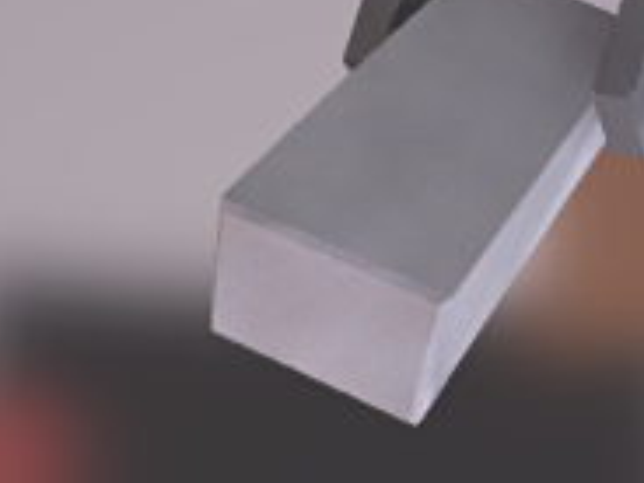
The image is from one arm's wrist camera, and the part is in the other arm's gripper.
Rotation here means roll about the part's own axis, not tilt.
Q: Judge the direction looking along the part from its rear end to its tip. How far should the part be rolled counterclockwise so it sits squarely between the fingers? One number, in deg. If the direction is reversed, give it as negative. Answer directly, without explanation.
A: -16
